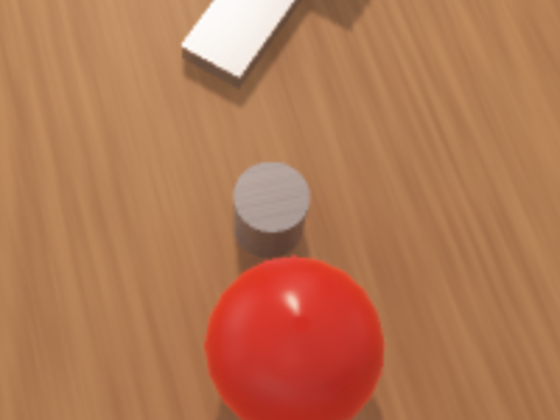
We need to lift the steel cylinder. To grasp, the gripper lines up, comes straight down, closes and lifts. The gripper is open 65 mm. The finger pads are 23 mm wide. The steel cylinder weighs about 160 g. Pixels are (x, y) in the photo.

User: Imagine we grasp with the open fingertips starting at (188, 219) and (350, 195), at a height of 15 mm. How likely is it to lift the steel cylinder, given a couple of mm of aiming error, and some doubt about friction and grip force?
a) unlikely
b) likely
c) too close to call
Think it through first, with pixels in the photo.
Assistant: Way in: clear.
The fingers overlap it by 15 mm from their tips.
Width at the pads: 28 mm
Once gripped, the pads press on it head-on.
Weight: about 160 g
Center of mass: (270, 211), 2 mm horizontally from the middle of where it's gripped
The pads can hold that.
Answer: b
